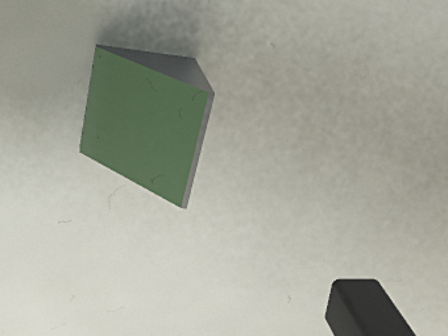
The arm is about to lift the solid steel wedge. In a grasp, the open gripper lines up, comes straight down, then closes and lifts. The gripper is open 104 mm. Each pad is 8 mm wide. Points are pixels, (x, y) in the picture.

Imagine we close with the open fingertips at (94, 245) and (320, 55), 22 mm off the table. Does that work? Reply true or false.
false
